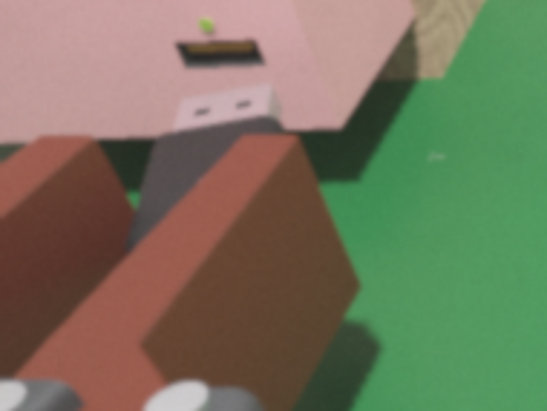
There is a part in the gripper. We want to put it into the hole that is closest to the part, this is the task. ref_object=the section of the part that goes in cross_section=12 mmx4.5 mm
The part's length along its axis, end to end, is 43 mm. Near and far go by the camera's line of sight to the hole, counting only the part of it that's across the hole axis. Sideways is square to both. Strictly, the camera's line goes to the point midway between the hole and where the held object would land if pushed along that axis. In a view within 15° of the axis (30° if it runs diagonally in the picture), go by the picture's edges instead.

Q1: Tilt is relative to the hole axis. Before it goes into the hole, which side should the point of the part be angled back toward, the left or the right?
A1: It should be angled back toward the right.
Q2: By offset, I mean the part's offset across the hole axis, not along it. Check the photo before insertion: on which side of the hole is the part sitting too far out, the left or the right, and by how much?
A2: The right, 5.4 mm
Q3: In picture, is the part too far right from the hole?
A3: Yes
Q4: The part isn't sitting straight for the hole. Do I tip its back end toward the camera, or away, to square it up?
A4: Away
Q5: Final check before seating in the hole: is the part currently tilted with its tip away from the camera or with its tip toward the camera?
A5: It is tilted with its tip 14° away from the camera.
